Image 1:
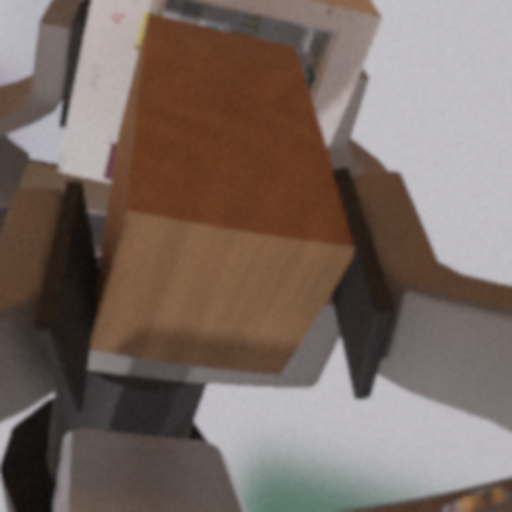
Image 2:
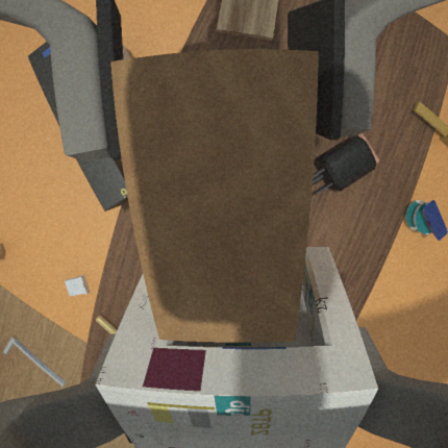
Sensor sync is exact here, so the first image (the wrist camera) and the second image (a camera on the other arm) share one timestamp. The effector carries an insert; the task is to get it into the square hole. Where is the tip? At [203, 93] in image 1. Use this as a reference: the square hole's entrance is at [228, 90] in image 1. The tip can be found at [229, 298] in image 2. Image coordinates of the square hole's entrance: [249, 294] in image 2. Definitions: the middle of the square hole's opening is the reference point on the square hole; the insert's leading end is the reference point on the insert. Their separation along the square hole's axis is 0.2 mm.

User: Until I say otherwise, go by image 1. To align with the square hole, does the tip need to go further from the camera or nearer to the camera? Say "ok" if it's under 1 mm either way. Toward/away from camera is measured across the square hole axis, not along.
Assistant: ok
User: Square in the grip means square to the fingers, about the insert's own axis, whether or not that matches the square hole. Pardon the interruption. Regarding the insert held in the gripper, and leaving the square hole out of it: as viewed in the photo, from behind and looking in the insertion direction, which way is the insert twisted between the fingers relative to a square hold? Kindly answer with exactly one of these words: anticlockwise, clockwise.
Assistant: clockwise
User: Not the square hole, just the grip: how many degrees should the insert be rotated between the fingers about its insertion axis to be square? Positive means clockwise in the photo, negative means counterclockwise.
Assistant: -17°
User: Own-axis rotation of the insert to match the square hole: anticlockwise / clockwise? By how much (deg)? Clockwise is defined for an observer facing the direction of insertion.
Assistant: 0°
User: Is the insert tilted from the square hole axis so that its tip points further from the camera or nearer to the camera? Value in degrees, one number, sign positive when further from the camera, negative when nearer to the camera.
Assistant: 0
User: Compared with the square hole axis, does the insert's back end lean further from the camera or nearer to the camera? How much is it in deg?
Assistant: 0°
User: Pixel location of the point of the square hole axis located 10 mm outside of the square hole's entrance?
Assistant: [232, 121]
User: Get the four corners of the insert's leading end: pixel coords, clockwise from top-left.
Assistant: [148, 12], [295, 46], [251, 162], [117, 135]
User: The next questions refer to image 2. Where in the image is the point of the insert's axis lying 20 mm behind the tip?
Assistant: [225, 216]
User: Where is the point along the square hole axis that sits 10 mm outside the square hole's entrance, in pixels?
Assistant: [249, 257]
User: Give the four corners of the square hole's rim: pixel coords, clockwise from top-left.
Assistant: [193, 258], [305, 257], [326, 342], [171, 342]
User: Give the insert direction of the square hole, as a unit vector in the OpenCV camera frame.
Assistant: [0.02, 0.86, 0.52]
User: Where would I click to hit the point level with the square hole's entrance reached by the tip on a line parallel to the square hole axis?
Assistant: [229, 298]
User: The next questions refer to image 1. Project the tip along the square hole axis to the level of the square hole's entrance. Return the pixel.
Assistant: [203, 92]
